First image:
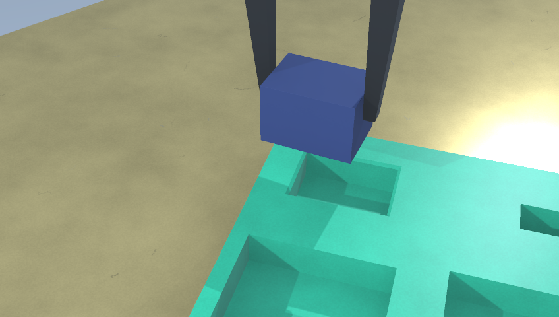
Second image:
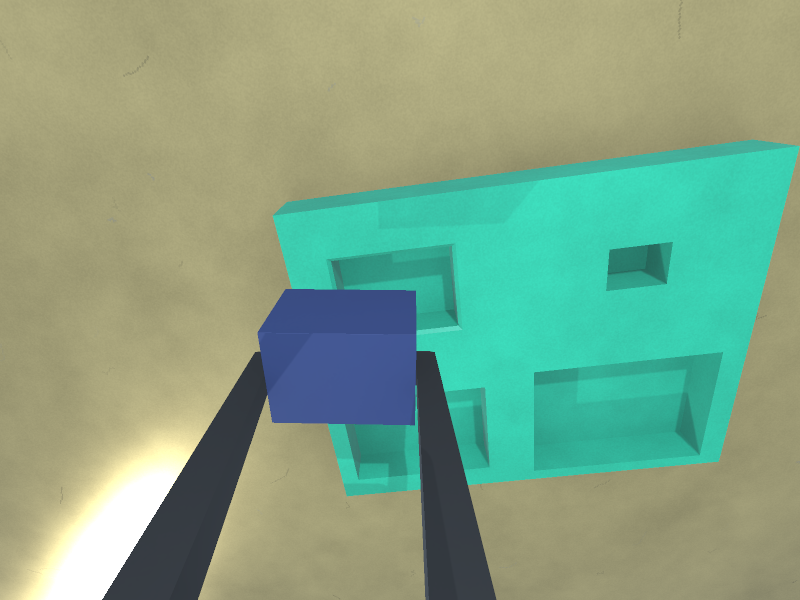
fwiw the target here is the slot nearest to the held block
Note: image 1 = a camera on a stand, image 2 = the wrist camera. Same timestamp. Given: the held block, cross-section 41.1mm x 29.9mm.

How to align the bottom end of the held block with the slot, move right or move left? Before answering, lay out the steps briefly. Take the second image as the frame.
Leading end at (352, 330), slot at (396, 296)
Gap along the axis ≈ 23.1 mm
Pushed straight in, it lands at (358, 300)
Its miss has a component of 37.4 px left
Scale that way ≈ 2.66 px/mm
Offset = 37.4 / 2.66 = 14.1 mm
So: right
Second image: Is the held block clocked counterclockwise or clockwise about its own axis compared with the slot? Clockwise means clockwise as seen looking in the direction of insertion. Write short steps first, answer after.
Across its leading end, its midline runs from (290, 330) to (415, 331)
Matched to the slot, that would run from (292, 337) to (414, 324)
So it's rolled about 8° clockwise
So: clockwise
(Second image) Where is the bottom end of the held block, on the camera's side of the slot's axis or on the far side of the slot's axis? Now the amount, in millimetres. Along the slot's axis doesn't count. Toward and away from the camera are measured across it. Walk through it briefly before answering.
The second image: leading end at (352, 330), slot at (396, 296)
The first image: leading end at (317, 133), slot at (344, 179)
Let g be the gap along the axis, d the offset away from the second image's camera, and s the offset to the right in the second image
s ≈ -14.1 mm
In the second image it looks 11.7 mm out along the axis: 0.43 g + 0.9 d + 0.09 s = 11.7
In the first image it looks 19.0 mm out along the axis: 0.77 g - 0.59 d - 0.24 s = 19.0
Solving: g = 22.9 mm, d = 3.5 mm
So: far side, 3.5 mm
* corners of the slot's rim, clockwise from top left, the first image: (307, 149), (398, 167), (387, 213), (288, 192)
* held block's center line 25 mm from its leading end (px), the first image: (319, 84)
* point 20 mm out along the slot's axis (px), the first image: (348, 145)
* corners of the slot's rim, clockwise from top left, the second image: (330, 262), (452, 247), (458, 327), (347, 340)
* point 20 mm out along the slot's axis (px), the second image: (396, 321)
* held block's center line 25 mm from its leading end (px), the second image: (341, 375)
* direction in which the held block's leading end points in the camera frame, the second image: [0.03, -0.43, 0.90]
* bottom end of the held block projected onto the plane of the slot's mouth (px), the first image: (314, 173)
